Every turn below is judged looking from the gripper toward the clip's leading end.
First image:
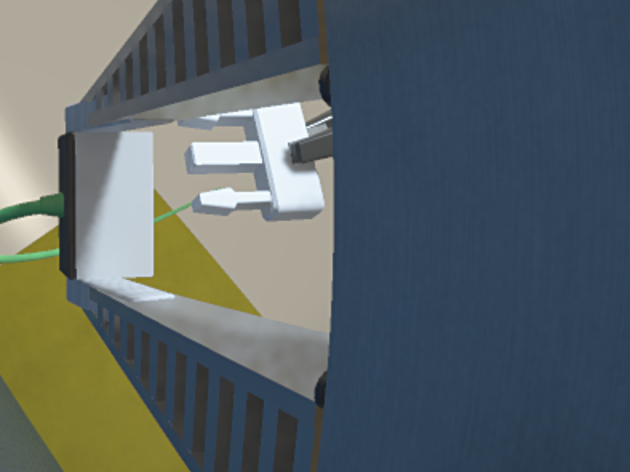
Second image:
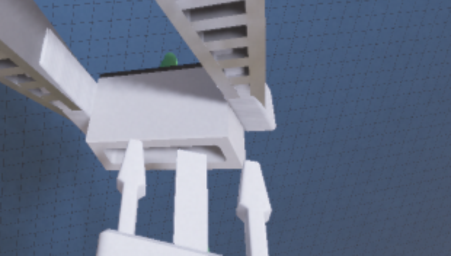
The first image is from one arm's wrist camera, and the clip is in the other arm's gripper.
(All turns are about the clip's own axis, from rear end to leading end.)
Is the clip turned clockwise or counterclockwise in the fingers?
clockwise
